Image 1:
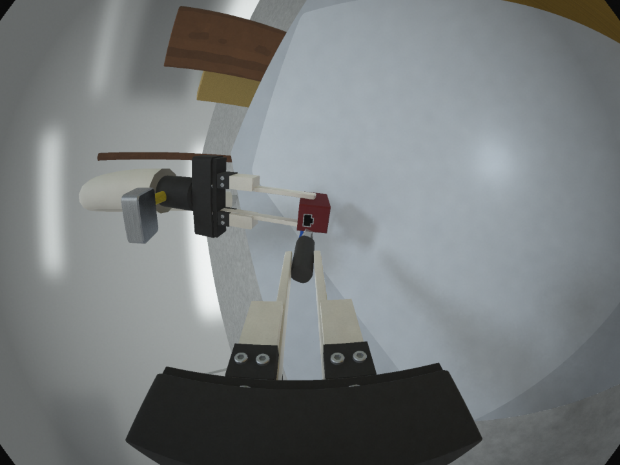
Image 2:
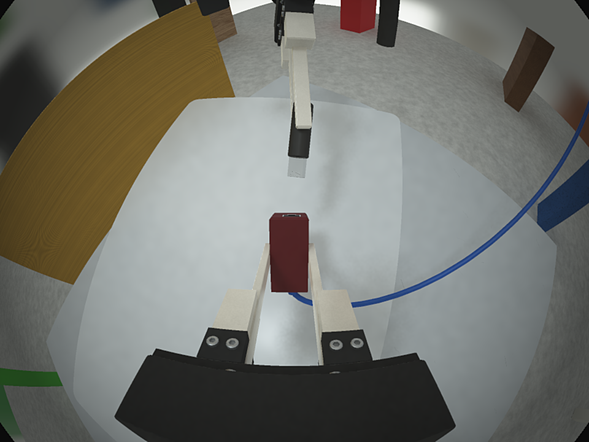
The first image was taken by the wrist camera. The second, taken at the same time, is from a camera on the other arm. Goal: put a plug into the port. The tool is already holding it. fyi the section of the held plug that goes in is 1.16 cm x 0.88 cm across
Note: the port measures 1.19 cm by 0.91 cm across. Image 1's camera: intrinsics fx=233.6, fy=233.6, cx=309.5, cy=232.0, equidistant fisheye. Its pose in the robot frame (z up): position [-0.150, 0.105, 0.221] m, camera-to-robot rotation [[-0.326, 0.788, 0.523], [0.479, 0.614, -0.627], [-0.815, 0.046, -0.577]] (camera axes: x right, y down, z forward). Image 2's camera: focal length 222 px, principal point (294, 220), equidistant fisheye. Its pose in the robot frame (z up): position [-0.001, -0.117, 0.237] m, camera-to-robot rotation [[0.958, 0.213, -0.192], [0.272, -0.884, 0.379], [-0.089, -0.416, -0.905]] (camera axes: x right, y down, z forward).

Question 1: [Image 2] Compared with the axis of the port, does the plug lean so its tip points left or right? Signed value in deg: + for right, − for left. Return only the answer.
-6
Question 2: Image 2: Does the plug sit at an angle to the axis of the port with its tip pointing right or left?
Left
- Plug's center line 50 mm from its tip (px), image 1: (302, 268)
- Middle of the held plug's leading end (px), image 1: (306, 234)
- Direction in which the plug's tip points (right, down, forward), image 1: [0.04, -0.47, 0.88]
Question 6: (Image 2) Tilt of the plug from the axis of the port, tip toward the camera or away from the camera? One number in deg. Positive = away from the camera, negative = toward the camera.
+2
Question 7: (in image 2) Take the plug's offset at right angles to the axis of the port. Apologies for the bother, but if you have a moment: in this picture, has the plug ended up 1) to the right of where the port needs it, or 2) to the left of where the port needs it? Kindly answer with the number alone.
1
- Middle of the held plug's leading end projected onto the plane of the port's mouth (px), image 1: (306, 223)
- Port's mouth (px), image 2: (291, 215)
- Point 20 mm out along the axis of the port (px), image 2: (291, 189)
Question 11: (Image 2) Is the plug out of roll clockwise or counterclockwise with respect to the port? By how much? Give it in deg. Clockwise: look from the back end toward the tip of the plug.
Clockwise, 22 deg
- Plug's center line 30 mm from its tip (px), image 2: (300, 137)
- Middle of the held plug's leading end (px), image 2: (296, 177)
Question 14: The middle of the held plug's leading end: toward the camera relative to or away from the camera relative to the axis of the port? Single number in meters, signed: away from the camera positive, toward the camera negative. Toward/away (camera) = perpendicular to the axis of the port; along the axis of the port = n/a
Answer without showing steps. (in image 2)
-0.0002
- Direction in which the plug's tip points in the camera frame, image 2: [-0.10, 0.98, 0.19]
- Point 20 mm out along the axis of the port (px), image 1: (307, 227)
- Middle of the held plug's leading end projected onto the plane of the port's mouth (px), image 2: (296, 215)
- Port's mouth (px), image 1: (307, 220)
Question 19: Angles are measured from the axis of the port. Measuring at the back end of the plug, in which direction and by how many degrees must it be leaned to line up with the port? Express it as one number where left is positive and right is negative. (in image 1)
-2°
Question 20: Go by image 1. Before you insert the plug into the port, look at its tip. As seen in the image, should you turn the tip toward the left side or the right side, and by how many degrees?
The left side, 2 degrees
